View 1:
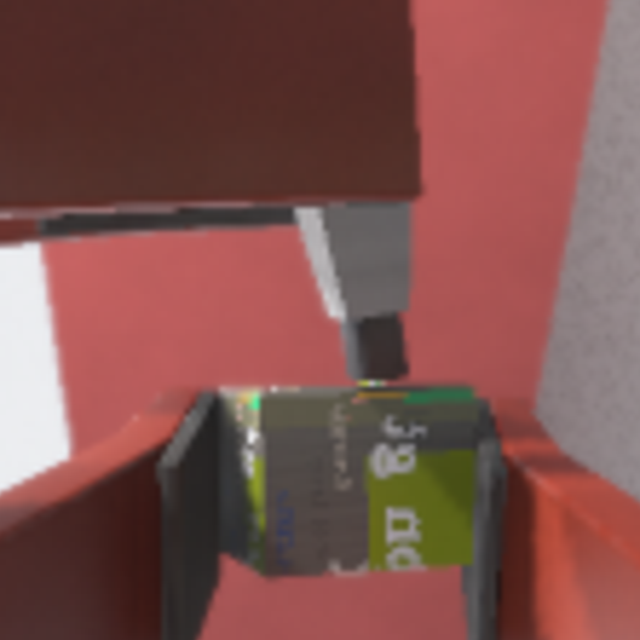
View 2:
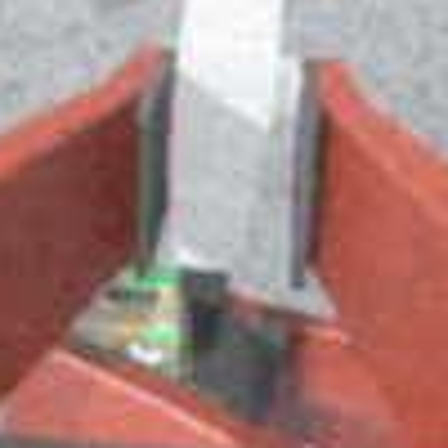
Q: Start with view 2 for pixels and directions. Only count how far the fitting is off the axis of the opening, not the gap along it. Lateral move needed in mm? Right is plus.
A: -10.9 mm
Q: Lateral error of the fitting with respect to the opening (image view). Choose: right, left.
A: Right
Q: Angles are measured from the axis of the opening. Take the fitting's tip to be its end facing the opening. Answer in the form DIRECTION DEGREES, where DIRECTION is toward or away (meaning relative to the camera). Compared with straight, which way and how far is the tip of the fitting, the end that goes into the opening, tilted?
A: away 9
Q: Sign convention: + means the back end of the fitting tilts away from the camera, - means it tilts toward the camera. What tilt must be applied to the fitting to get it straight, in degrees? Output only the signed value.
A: +9
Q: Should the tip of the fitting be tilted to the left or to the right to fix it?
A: The tip should be tilted to the right.
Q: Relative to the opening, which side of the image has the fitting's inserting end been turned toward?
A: Left
